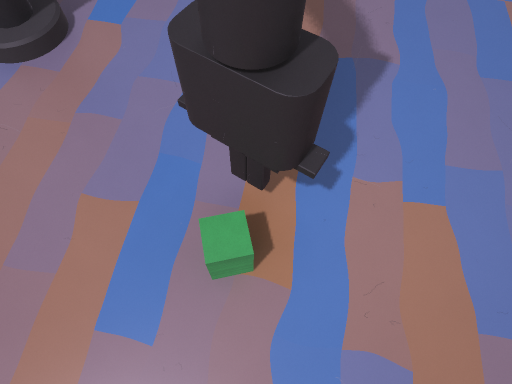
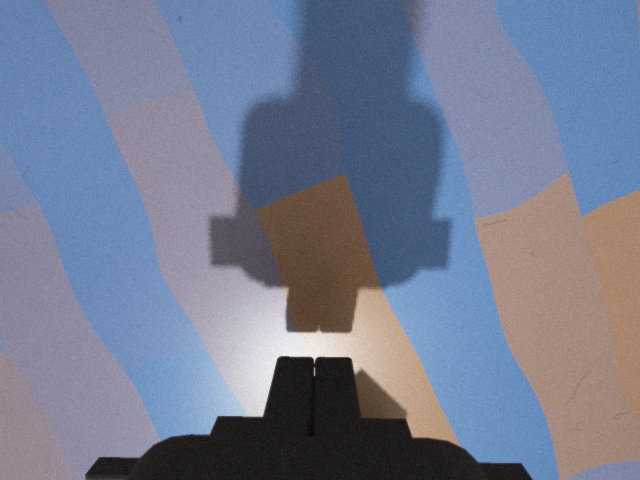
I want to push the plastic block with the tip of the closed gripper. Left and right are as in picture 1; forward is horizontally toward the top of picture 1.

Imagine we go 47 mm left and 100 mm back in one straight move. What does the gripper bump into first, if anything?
The plastic block
